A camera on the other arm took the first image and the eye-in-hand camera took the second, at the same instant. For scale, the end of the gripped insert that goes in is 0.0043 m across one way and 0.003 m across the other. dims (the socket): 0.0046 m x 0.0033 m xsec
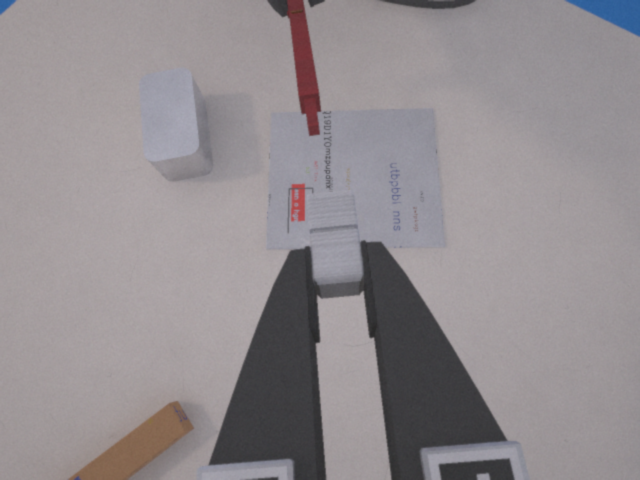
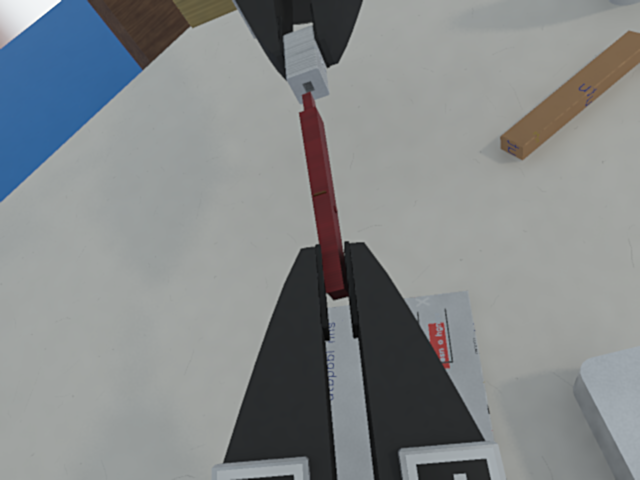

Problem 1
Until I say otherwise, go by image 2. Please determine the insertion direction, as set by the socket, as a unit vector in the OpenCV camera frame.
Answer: [-0.09, -0.88, 0.46]
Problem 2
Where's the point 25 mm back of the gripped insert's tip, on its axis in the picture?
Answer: [317, 157]
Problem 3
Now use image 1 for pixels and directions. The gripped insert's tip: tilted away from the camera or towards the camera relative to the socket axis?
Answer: away
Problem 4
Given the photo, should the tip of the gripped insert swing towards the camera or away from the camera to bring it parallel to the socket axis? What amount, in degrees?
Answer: 2° towards
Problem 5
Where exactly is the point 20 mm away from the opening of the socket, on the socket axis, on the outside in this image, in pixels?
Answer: [325, 145]
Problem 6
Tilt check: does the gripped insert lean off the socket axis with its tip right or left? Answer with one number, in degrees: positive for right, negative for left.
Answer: 3
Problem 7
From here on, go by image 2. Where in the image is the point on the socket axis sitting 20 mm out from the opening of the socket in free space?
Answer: [313, 129]
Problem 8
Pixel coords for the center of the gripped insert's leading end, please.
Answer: [308, 97]
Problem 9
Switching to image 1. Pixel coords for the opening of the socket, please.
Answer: [331, 204]
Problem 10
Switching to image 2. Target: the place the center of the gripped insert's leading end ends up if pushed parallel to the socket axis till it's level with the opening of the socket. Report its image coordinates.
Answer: [304, 61]
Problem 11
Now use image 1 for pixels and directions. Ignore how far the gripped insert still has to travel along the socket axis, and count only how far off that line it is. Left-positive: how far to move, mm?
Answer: -2.7 mm
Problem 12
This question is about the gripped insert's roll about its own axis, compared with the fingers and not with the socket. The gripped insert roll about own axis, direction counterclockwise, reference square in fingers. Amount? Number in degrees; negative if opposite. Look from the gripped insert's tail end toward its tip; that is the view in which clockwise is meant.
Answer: 15
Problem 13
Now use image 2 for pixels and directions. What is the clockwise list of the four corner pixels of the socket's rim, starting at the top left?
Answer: [301, 84], [310, 80], [315, 90], [306, 93]
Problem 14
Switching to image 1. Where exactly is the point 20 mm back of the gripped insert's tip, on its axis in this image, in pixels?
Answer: [305, 73]
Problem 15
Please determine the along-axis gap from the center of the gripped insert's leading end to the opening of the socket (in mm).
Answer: 16.6
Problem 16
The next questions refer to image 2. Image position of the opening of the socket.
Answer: [308, 87]
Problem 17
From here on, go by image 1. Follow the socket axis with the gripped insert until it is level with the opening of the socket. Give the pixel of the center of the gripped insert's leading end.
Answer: [318, 183]
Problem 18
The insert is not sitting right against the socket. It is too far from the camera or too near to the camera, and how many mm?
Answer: Too near to the camera, by 10.6 mm.
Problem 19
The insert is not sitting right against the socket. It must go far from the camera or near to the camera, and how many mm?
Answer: Far from the camera, by 10.6 mm.
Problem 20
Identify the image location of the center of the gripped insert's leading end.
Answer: [314, 130]
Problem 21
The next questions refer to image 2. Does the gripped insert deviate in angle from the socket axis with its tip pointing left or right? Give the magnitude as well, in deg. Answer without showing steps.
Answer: 2° left
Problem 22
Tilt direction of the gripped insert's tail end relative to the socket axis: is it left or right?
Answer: right
